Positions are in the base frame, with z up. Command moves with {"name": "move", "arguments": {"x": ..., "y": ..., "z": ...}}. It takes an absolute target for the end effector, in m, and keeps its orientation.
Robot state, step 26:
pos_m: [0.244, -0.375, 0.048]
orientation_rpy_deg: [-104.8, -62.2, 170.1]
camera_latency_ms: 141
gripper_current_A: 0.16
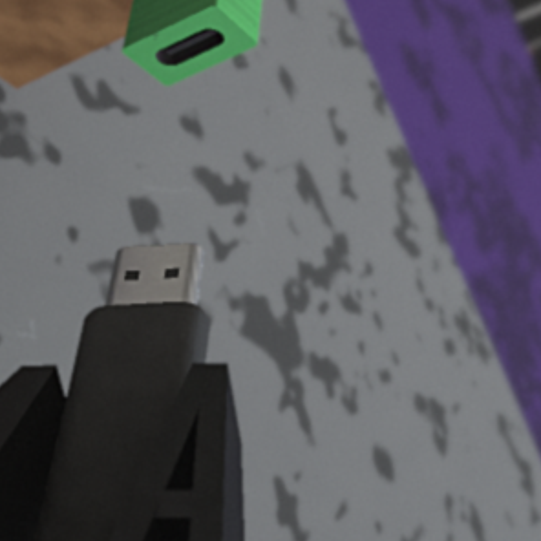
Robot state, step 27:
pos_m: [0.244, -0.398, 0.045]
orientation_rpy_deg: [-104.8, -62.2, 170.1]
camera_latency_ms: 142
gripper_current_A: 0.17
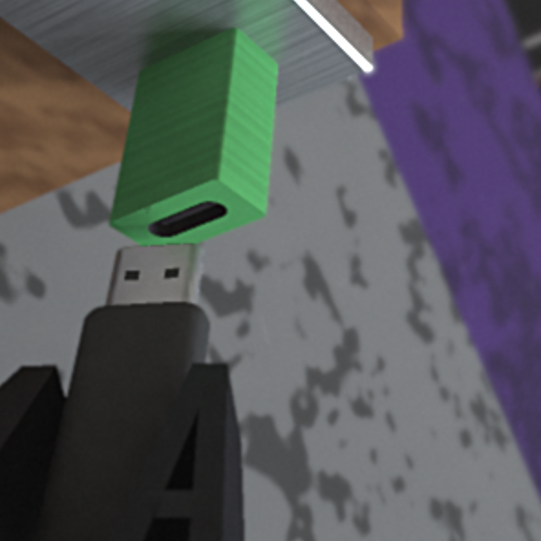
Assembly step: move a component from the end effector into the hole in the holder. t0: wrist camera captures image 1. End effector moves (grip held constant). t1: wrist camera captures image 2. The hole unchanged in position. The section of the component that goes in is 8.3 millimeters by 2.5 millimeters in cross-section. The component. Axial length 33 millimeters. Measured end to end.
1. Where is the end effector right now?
[0.244, -0.398, 0.045]
